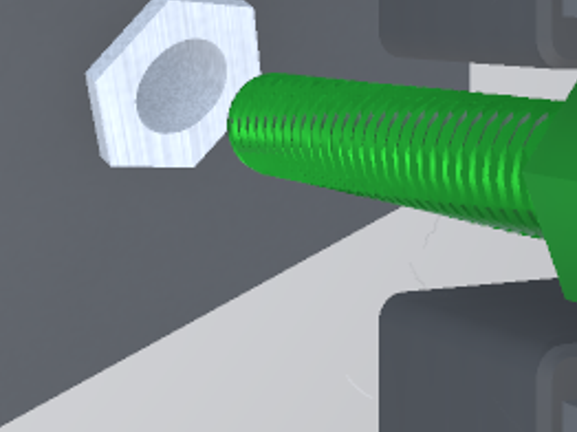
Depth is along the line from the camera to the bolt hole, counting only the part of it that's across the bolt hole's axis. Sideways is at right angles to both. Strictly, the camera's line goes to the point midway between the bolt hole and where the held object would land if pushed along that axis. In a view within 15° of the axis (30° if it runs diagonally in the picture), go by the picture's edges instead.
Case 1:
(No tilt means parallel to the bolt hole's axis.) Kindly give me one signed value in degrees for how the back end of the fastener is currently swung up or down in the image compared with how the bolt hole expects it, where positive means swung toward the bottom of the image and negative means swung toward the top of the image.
-14°
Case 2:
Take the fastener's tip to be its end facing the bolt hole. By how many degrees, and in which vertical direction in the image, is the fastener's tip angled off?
14° down
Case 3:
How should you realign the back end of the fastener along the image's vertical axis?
Tilt it down
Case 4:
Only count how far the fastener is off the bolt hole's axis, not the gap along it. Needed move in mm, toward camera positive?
4 mm
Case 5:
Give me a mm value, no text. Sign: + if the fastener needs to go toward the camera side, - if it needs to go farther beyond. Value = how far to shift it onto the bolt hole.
4
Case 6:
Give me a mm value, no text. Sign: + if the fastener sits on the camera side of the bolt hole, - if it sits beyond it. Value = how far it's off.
-4
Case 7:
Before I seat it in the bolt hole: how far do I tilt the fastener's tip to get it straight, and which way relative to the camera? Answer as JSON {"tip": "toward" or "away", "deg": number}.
{"tip": "toward", "deg": 24}
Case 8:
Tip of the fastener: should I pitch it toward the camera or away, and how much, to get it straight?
Toward, 24°
